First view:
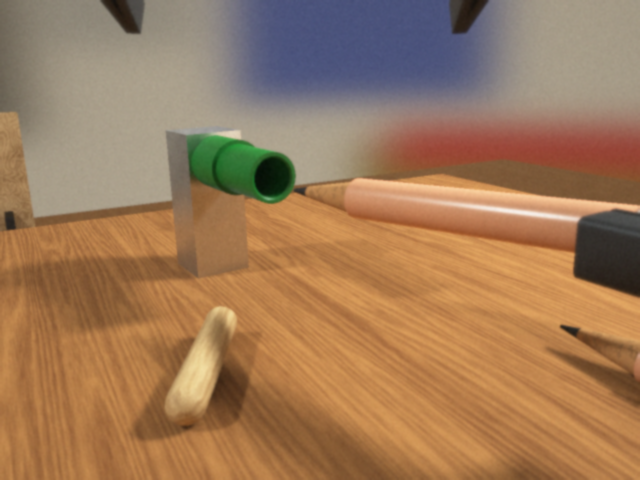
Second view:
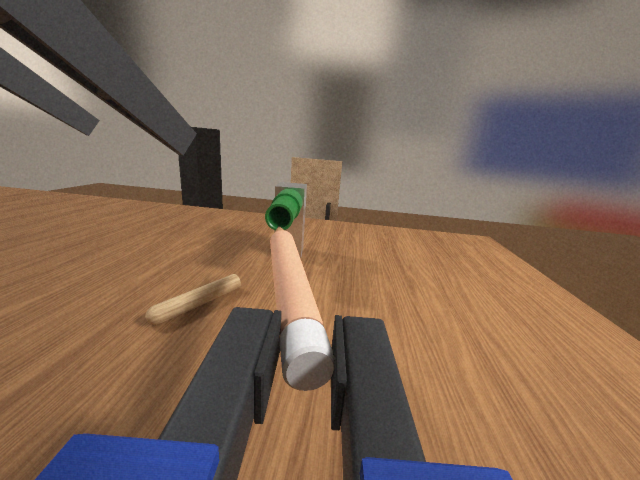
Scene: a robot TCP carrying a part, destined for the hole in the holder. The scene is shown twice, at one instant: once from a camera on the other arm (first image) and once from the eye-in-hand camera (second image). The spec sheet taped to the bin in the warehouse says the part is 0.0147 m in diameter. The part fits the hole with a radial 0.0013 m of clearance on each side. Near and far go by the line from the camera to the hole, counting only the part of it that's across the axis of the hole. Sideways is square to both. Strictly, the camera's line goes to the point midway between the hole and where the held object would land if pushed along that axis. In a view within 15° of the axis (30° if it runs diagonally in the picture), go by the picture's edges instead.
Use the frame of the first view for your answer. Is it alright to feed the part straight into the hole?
No. Tilt the part's tail end 6.6° toward the bottom of the picture and 11.2° nearer to the camera, pivoting on its leading end. Shift the part 2.3 mm toward the top of the picture and 3.4 mm nearer to the camera. Then push it straight in.
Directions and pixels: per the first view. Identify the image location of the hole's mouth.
(273, 178)
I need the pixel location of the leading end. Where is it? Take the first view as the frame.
(294, 190)
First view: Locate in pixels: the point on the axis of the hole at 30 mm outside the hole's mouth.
(310, 189)
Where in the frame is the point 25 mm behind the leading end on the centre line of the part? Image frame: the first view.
(339, 196)
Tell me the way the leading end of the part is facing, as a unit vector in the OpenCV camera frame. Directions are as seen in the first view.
[-0.71, -0.13, 0.69]
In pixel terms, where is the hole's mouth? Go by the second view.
(279, 217)
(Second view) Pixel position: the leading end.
(278, 227)
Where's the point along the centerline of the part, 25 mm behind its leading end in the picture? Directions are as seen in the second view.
(280, 237)
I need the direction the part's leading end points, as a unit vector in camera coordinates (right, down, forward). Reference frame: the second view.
[-0.19, -0.31, 0.93]
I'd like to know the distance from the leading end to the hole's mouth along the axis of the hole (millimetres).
13.9
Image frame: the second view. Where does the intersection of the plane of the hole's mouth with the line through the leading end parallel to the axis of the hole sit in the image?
(281, 222)
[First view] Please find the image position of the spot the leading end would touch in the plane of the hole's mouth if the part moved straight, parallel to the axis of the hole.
(278, 185)
